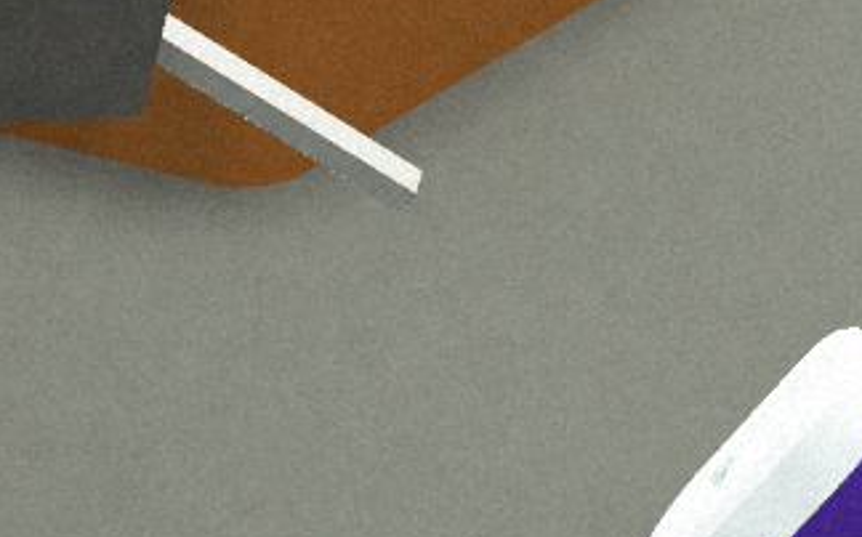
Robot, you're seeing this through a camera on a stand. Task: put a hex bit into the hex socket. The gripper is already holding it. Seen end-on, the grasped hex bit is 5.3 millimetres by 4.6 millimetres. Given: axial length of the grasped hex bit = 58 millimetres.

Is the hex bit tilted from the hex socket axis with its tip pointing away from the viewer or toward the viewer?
away

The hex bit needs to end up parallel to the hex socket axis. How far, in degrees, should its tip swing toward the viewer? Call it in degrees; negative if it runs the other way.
20

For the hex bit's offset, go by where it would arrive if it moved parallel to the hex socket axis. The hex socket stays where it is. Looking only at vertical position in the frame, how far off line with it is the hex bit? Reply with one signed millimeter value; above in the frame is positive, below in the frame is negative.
+4.5 mm

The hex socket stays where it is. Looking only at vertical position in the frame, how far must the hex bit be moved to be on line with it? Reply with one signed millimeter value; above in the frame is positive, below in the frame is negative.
-4.5 mm

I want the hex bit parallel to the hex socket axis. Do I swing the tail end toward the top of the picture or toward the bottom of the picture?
up

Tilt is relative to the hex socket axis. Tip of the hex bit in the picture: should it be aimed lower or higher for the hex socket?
lower
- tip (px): [407, 190]
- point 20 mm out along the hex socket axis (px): [563, 364]
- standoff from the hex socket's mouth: 43.7 mm
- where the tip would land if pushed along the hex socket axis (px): [743, 447]
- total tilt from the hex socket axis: 21°
